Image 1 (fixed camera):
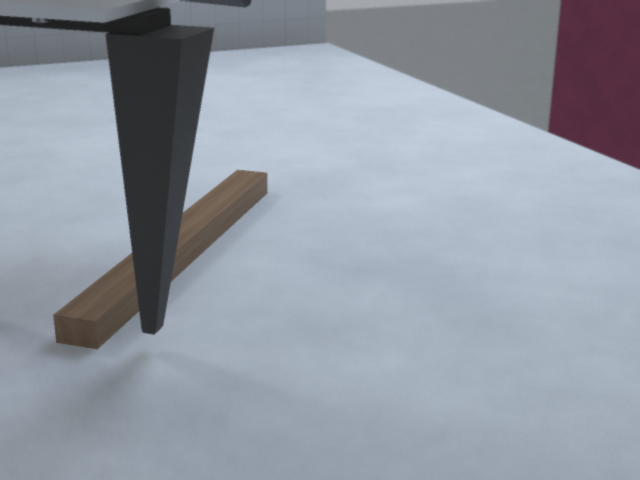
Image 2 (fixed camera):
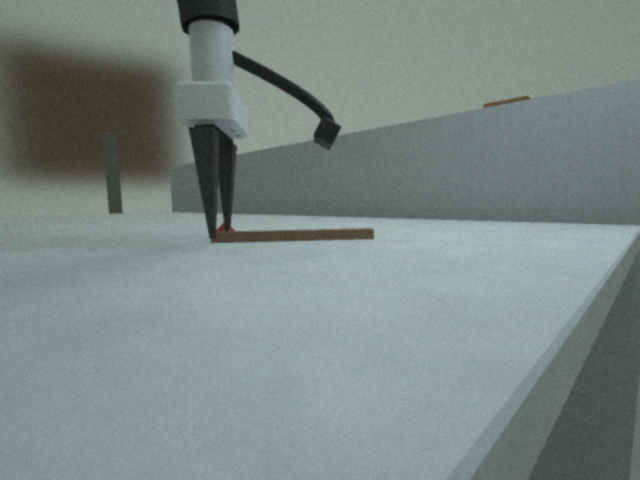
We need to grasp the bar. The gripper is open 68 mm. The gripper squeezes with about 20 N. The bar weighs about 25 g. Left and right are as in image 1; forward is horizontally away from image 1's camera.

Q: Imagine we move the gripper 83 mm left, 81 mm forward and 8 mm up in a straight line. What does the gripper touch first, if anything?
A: The bar
